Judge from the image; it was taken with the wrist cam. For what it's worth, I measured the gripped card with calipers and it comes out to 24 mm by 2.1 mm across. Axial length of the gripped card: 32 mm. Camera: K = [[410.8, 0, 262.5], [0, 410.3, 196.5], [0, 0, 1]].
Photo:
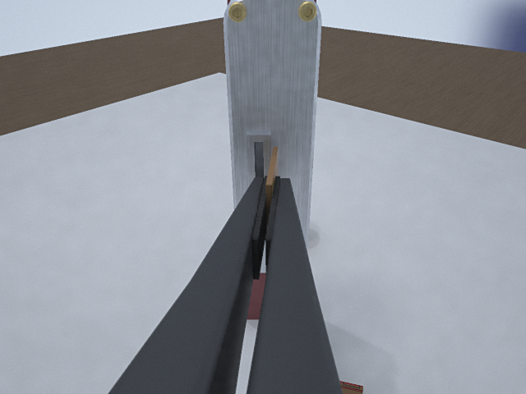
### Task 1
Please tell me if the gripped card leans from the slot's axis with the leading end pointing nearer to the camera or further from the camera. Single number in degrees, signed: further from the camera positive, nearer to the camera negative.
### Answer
1
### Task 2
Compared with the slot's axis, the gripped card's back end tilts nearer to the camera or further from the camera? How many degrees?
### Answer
nearer, 1°
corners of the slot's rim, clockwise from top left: (254, 142), (263, 142), (264, 195), (255, 195)
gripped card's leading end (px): (275, 172)
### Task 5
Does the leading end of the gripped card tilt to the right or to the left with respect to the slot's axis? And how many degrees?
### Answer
right, 5°
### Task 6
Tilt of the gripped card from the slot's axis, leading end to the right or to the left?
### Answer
right
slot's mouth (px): (259, 169)
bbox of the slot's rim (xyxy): [254, 142, 264, 195]
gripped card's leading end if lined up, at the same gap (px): (259, 172)
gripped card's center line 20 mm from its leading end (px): (271, 197)
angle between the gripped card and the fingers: 0°
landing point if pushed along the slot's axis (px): (275, 170)
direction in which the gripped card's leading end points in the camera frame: [0.10, -0.51, 0.86]
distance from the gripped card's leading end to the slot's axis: 6.9 mm
